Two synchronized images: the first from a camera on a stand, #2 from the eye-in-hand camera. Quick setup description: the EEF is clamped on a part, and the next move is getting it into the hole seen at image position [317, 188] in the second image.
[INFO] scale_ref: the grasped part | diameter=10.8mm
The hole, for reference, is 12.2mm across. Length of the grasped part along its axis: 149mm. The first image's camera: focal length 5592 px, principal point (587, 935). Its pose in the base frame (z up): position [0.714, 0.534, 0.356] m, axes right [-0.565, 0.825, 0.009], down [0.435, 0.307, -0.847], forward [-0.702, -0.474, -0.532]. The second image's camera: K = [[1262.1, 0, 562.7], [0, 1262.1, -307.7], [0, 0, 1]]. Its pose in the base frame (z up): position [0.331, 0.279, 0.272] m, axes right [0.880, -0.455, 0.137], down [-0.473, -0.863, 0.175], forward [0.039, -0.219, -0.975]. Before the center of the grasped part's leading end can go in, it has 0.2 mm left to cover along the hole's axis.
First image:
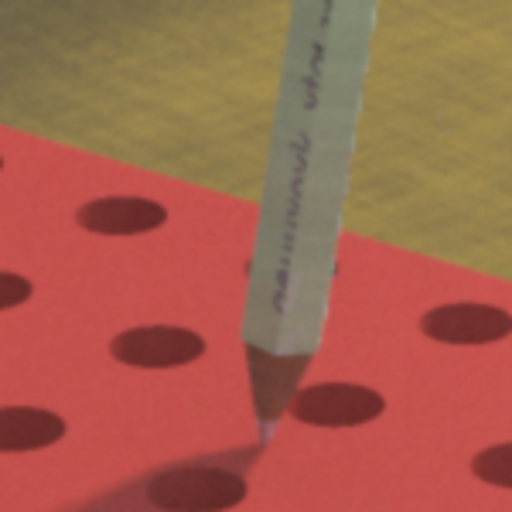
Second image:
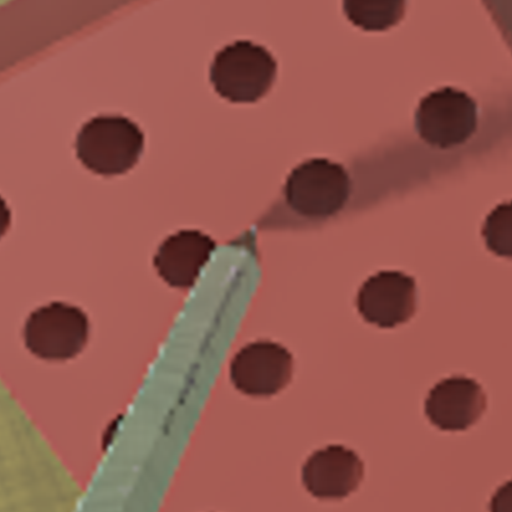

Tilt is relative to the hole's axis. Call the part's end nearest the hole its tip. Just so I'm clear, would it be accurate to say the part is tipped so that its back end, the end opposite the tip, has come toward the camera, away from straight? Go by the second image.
Yes
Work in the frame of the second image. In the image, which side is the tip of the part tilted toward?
Right
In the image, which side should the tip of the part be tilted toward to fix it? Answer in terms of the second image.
Left
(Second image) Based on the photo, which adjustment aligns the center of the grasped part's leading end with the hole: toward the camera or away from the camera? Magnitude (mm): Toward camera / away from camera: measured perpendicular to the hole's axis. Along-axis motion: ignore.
8.9 mm toward
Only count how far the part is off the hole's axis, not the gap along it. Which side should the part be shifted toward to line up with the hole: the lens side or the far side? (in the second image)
the lens side
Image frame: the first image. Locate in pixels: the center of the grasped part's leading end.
(263, 442)
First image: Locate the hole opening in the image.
(196, 490)
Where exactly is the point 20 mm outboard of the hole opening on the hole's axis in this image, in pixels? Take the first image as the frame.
(191, 336)
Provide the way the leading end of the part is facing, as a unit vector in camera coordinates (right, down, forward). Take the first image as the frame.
[-0.17, 0.84, 0.51]
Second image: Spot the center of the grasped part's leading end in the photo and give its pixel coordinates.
(253, 228)
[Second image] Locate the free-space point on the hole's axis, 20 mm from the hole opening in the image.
(311, 253)
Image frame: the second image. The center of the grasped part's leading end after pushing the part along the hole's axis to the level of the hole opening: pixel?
(253, 228)
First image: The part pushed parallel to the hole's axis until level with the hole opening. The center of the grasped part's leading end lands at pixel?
(264, 444)
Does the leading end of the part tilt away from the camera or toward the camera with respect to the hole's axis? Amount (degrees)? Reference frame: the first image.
0 degrees
